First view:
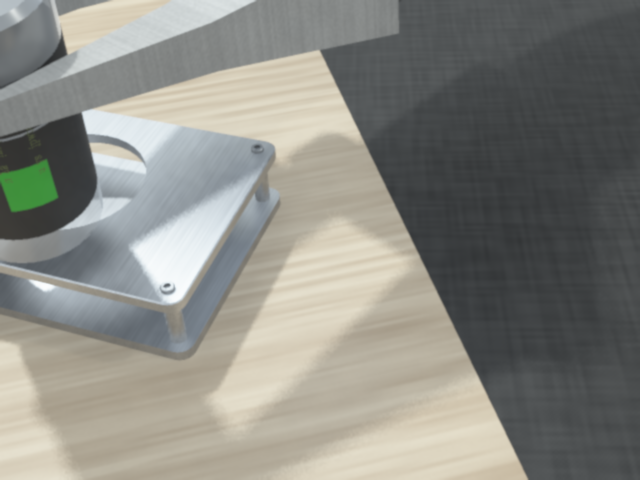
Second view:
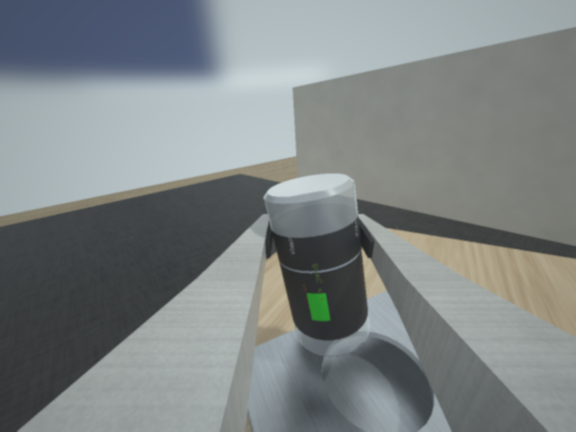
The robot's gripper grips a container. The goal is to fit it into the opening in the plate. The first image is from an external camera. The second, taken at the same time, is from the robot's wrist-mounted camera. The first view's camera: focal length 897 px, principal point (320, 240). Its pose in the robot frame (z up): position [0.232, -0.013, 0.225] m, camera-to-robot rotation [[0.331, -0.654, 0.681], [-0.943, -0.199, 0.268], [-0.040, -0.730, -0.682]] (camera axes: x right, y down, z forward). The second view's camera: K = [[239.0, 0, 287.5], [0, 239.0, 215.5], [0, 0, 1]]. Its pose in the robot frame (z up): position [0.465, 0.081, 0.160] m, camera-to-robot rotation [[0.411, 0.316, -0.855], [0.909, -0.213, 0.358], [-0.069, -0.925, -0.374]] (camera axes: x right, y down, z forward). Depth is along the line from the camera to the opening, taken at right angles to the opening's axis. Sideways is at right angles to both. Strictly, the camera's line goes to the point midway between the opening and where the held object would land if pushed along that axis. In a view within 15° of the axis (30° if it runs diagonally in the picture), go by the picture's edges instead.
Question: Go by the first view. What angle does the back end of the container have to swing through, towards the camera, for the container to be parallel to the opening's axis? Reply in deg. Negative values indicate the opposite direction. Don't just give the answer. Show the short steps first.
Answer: If it were straight, the container would be seen about 52° from end-on
It's seen about 44° from end-on
Its back end leans 52 - 44 = 8° nearer to the camera, so its lower end points further from the camera
Final answer: -8
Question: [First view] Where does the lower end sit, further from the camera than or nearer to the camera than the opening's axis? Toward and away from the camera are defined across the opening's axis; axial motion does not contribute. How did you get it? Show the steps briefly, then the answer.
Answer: The first view: lower end at (36, 215), opening at (70, 179)
The second view: lower end at (331, 326), opening at (374, 373)
Let g be the gap along the axis, d the offset away from the first view's camera, and s the offset to the right in the first view
s ≈ -12.5 mm
In the first view it looks -7.6 mm out along the axis: 0.8 g + 0.6 d + 0.02 s = -7.6
In the second view it looks -22.7 mm across the axis (right is positive): 1.0 d = -22.7
Solving: g = 7.8 mm, d = -22.7 mm
Final answer: Nearer
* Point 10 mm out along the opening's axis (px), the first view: (63, 153)
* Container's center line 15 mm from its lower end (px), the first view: (24, 179)
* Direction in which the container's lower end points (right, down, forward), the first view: [-0.02, 0.64, 0.77]
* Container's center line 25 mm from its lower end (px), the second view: (325, 287)
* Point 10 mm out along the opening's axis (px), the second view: (375, 358)
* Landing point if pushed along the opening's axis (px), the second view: (331, 337)
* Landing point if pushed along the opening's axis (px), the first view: (43, 235)
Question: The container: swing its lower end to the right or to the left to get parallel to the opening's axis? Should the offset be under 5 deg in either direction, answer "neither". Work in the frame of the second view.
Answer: Left
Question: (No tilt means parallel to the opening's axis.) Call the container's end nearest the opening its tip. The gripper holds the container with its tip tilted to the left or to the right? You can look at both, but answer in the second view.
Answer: The tip is tilted to the right.
